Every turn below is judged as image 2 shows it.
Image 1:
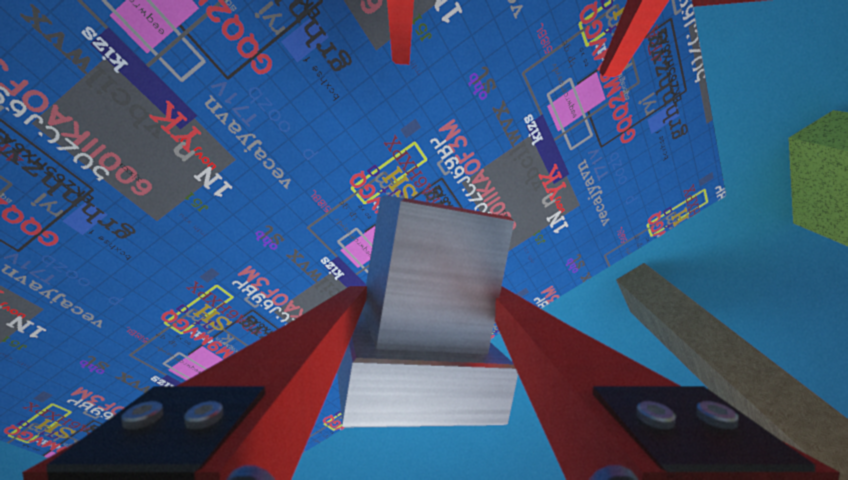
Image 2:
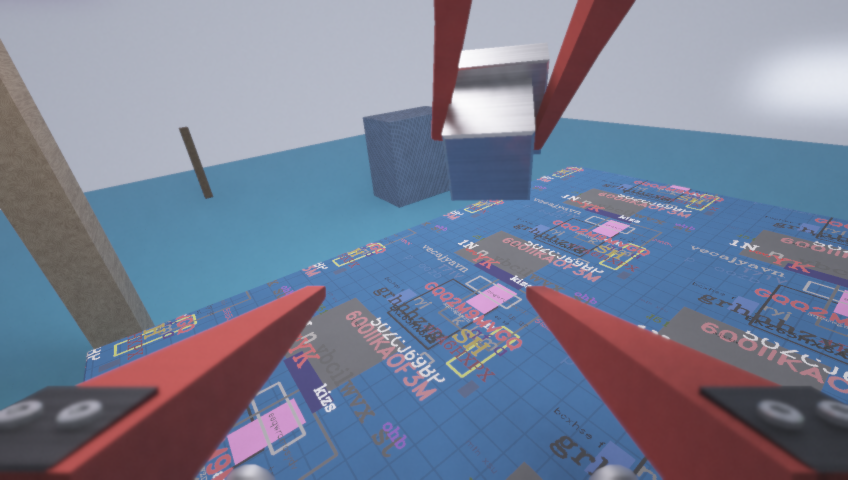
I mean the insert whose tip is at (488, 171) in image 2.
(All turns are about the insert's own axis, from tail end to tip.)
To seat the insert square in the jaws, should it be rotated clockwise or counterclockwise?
Clockwise
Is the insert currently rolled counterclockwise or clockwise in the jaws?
Counterclockwise
